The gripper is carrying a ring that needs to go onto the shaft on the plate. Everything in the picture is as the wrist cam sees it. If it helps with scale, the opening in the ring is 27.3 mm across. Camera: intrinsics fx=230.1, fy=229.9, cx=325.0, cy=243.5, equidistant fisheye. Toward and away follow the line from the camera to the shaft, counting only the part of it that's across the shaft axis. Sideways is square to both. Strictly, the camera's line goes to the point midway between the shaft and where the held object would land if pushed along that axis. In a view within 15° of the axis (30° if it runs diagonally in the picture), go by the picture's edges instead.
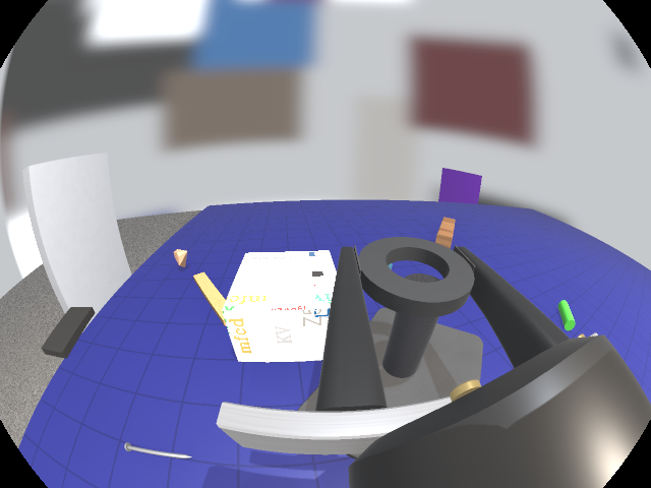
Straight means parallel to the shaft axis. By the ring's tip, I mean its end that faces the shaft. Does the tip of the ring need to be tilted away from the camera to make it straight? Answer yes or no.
no
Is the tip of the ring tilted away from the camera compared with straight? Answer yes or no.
yes
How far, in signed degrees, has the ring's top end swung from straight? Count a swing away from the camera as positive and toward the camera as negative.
-4°
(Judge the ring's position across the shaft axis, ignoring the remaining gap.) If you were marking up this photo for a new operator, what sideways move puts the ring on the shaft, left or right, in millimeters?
Right, 5.4 mm
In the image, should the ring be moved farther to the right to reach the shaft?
Yes
